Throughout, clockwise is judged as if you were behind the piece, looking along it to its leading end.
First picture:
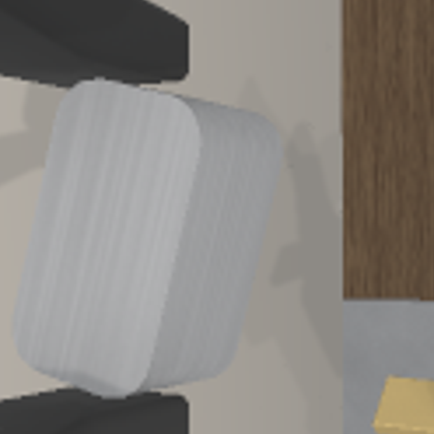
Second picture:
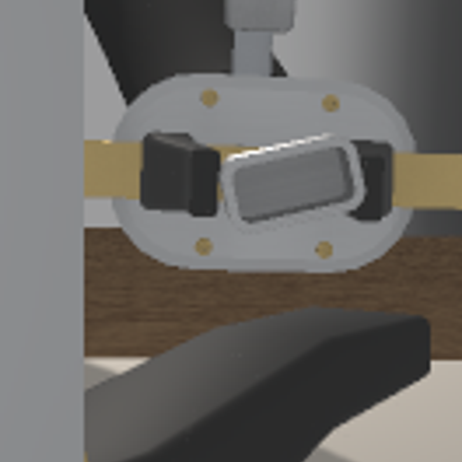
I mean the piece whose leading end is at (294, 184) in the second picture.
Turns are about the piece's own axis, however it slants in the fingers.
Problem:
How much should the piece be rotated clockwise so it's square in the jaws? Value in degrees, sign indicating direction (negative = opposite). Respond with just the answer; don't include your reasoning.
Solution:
-15
